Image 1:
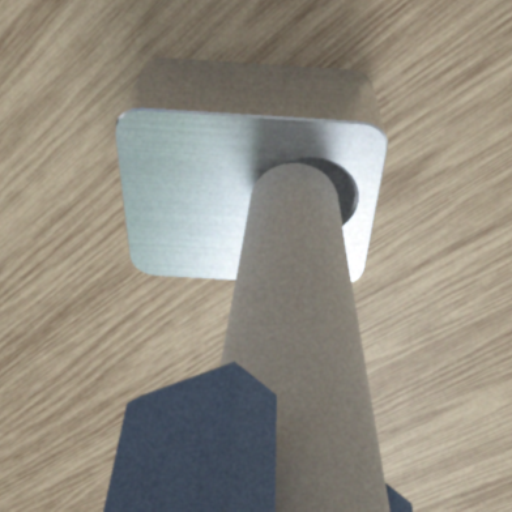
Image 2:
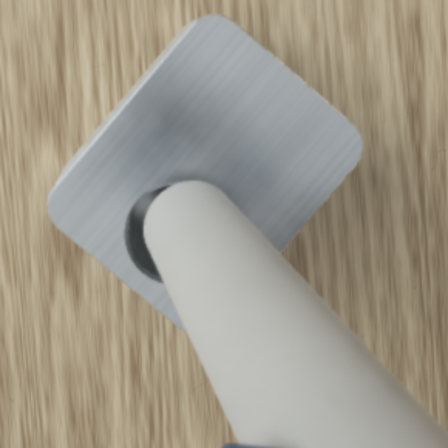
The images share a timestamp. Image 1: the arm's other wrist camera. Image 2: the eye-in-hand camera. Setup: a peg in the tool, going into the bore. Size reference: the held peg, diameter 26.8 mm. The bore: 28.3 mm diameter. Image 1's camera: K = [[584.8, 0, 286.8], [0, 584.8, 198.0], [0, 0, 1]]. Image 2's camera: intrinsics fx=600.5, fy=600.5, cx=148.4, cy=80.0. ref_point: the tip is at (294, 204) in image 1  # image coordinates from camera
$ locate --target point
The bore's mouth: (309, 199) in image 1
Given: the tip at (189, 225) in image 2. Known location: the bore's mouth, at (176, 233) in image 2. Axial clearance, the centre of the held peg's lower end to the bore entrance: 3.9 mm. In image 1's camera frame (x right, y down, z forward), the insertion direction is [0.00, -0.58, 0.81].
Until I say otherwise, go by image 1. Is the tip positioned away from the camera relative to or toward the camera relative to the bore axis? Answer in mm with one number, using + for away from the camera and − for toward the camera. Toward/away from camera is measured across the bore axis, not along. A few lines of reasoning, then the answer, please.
Image 1: tip at (294, 204), bore at (309, 199)
Image 2: tip at (189, 225), bore at (176, 233)
Let g be the gap along the axis, d the offset away from image 1's camera, and s the offset to the right in image 1
s ≈ -4.8 mm
In image 1 it looks 1.5 mm out along the axis: 0.59 g + 0.81 d + 0.02 s = 1.5
In image 2 it looks -1.2 mm out along the axis: 0.3 g - 0.71 d + 0.63 s = -1.2
Solving: g = 3.9 mm, d = -0.9 mm
Answer: -0.9
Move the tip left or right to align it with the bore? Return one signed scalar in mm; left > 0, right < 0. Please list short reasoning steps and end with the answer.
Tip at (294, 204), bore at (309, 199)
Gap along the axis ≈ 3.9 mm
Pushed straight in, it lands at (294, 197)
Its miss has a component of 15.5 px left
Scale that way ≈ 3.25 px/mm
Offset = 15.5 / 3.25 = 4.8 mm
Answer: -4.8
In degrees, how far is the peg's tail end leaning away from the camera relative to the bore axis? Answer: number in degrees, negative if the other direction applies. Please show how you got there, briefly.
Tip at (294, 204)
50 mm back along its center line: (293, 296)
If it were straight, that would be at (295, 332)
The difference has a component of 32.4 px toward the camera
At about 3.05 px/mm, that's 32.4 / 3.05 = 10.6 mm
Its tail end leans asin(10.6 / 50) = 12° that way, so its tip points away from the camera
Answer: -12
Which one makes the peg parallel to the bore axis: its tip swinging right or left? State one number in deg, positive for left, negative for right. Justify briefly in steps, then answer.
Tip at (294, 204)
50 mm back along its center line: (293, 296)
If it were straight, that would be at (295, 332)
The difference has a component of 0.3 px left
At about 4.38 px/mm, that's 0.3 / 4.38 = 0.1 mm
Its tail end leans asin(0.1 / 50) = 0° that way
Answer: 0
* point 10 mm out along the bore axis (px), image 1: (310, 219)
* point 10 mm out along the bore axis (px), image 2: (179, 244)
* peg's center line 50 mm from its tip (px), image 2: (255, 323)
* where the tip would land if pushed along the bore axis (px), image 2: (188, 221)
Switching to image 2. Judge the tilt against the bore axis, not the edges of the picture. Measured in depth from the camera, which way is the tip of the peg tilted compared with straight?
Toward the camera
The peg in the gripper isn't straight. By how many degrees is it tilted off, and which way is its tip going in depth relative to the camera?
10°, tip toward the camera
